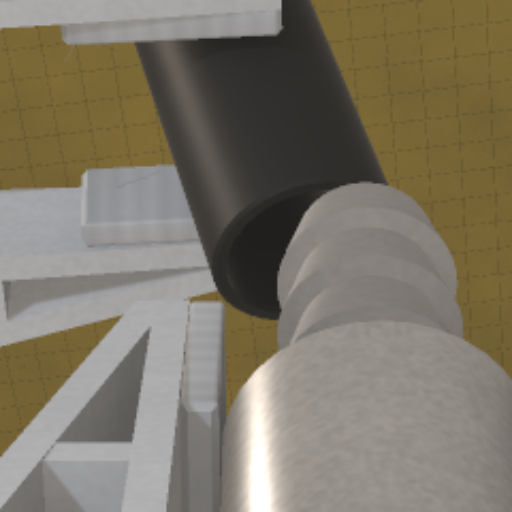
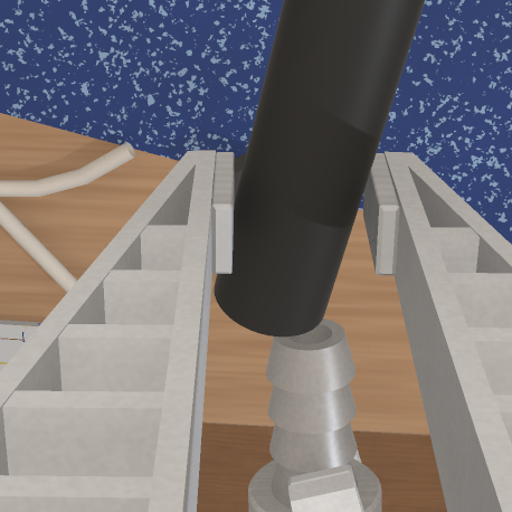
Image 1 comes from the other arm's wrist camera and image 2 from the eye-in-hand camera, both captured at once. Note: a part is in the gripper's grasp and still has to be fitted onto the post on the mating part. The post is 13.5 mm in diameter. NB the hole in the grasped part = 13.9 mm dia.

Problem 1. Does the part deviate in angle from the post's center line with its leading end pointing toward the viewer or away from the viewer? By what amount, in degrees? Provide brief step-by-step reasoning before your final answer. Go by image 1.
Leading end at (309, 253)
20 mm back along its center line: (249, 95)
If it were straight, that would be at (306, 137)
The difference has a component of 51.2 px toward the viewer
At about 10.14 px/mm, that's 51.2 / 10.14 = 5.0 mm
Its back end leans asin(5.0 / 20) = 14° that way, so its leading end points away from the viewer
Answer: away, 14°
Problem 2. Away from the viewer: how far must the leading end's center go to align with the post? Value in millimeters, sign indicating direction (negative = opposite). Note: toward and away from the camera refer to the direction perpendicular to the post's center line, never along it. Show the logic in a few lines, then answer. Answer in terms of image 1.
Image 1: leading end at (309, 253), post at (364, 242)
Image 2: leading end at (269, 299), post at (309, 333)
Let g be the gap along the axis, d the offset away from image 1's camera, and s the offset to the right in image 1
s ≈ -4.4 mm
In image 1 it looks -0.6 mm out along the axis: 0.51 g - 0.86 d - 0.02 s = -0.6
In image 2 it looks 5.0 mm out along the axis: 0.89 g + 0.46 s = 5.0
Solving: g = 7.9 mm, d = 5.5 mm
Answer: -5.5
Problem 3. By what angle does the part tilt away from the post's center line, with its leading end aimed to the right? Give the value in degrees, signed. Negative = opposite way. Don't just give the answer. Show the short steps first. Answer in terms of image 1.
Leading end at (309, 253)
20 mm back along its center line: (249, 95)
If it were straight, that would be at (306, 137)
The difference has a component of 54.0 px to the left
At about 11.33 px/mm, that's 54.0 / 11.33 = 4.8 mm
Its back end leans asin(4.8 / 20) = 14° that way, so its leading end points to the right
Answer: 14
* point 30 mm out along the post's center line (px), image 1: (353, 67)
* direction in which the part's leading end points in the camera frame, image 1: [0.25, 0.73, -0.63]
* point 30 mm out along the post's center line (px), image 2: (303, 140)
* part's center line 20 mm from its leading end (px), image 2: (301, 185)
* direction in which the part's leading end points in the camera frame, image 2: [-0.19, 0.80, 0.56]
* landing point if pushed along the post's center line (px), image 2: (271, 348)
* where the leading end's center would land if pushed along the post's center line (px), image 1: (310, 305)
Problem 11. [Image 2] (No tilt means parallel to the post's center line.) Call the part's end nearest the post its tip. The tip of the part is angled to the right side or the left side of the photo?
It is angled to the left side.
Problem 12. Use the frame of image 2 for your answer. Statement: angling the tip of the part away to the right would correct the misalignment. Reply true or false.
true
